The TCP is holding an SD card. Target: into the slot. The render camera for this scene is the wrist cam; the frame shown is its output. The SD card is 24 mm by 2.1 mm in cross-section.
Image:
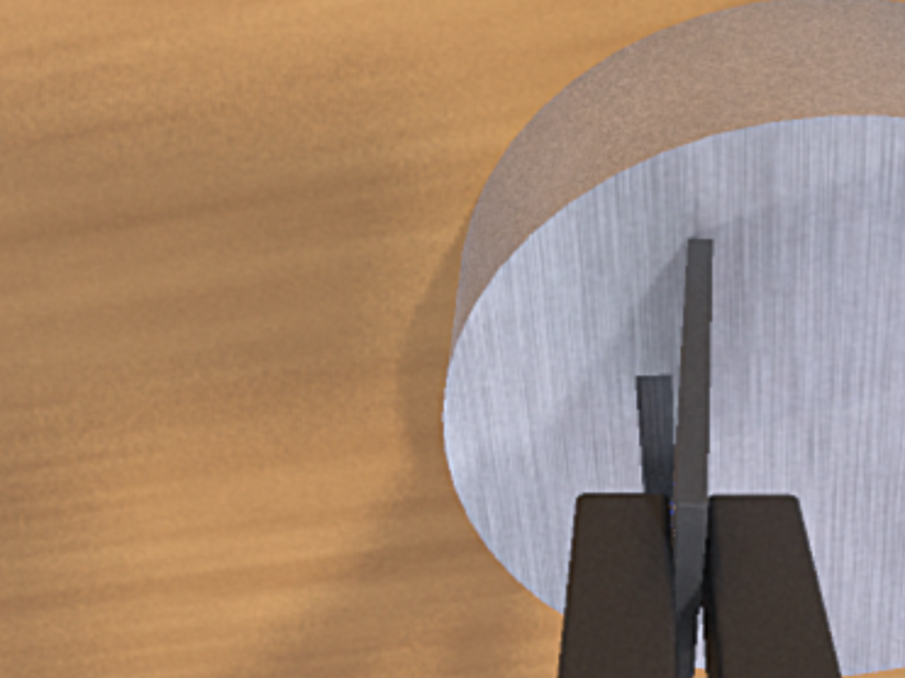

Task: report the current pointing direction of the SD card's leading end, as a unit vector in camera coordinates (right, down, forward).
[0.08, -0.60, 0.80]
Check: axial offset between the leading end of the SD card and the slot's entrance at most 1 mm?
yes
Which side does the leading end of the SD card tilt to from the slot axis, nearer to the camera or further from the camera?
further
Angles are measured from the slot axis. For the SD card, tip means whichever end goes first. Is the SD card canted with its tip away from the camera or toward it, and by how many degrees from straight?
Tip away from the camera, 2°
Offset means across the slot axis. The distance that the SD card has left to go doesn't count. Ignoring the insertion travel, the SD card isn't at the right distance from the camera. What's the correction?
Move it farther from the camera.
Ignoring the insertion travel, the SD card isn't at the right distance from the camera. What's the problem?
It's too close to the camera.
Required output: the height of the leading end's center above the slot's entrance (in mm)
1
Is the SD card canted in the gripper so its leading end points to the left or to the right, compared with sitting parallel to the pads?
right
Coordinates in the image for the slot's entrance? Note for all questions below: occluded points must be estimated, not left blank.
[659, 476]
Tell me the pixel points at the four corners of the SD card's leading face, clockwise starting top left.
[687, 236], [713, 237], [697, 454], [674, 452]
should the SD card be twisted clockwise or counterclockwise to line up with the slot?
counterclockwise
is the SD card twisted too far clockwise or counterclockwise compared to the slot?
clockwise
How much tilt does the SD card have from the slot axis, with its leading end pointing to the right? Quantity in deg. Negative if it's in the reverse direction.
3
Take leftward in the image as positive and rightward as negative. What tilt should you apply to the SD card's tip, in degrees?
3°
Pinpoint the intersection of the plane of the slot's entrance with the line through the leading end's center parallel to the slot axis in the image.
[692, 346]
